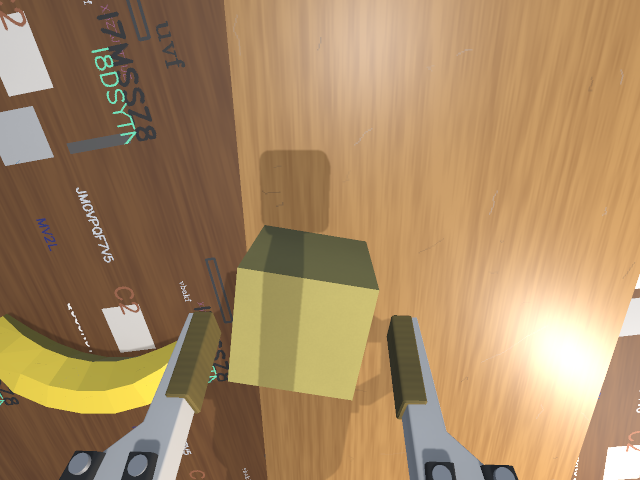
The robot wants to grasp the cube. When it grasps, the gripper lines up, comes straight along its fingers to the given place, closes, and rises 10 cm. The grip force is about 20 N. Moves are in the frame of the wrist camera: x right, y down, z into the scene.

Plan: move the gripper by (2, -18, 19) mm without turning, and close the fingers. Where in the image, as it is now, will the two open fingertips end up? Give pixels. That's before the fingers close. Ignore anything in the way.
(236, 267) and (384, 270)

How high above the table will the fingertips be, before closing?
41 mm

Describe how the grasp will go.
It's held firmly, and lifts cleanly.

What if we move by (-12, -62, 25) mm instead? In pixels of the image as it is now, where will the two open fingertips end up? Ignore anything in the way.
(207, 168) and (349, 169)

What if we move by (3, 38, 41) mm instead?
(250, 379) and (378, 383)

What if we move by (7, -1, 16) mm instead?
(247, 310) and (398, 313)

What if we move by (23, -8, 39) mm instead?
(290, 285) and (421, 287)

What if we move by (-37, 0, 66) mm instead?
(187, 293) and (298, 295)

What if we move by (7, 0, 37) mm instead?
(255, 303) and (386, 305)

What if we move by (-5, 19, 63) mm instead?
(243, 329) and (356, 331)
